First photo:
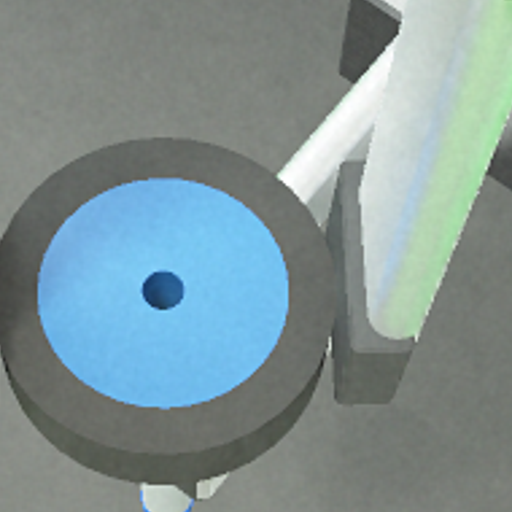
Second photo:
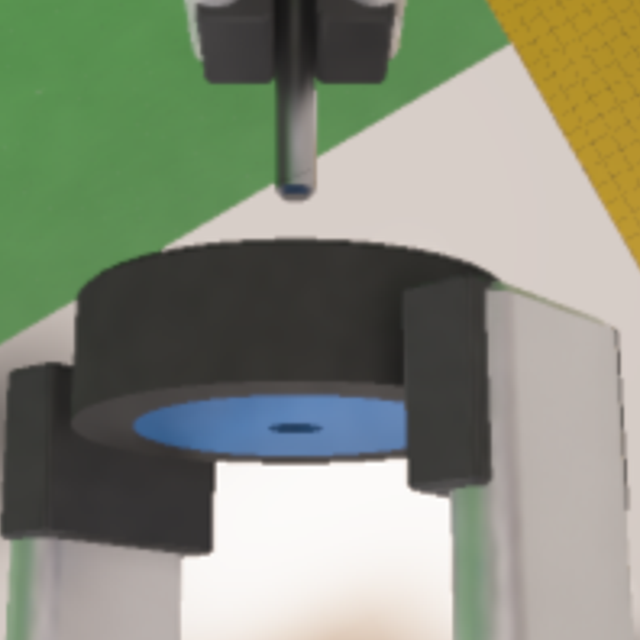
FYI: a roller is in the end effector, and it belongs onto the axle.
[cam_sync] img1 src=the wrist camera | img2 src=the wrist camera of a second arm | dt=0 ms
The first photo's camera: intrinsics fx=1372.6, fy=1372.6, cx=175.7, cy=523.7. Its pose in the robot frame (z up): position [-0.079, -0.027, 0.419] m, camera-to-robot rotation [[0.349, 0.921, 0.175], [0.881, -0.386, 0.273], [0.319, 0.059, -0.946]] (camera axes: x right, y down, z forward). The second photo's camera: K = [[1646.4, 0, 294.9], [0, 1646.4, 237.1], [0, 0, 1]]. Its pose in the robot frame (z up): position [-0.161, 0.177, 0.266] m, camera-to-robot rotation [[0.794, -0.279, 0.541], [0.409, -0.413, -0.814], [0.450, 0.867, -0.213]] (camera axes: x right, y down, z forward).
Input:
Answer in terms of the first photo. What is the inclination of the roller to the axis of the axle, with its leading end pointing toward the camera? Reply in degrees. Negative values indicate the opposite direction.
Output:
0

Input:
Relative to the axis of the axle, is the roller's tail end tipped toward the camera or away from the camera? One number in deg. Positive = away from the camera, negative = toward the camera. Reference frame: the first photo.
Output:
0

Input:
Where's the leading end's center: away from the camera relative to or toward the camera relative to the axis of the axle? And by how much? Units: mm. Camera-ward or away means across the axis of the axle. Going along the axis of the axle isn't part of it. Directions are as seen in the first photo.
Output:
0.0 mm
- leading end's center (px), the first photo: (164, 333)
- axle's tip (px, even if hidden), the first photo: (164, 364)
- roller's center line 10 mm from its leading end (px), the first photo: (163, 302)
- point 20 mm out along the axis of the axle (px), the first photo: (163, 306)
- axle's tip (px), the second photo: (295, 197)
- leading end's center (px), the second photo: (295, 300)
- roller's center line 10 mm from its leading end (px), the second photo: (295, 394)
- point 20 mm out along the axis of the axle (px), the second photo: (295, 382)
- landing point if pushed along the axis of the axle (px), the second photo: (295, 197)
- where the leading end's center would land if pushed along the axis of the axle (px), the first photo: (164, 364)
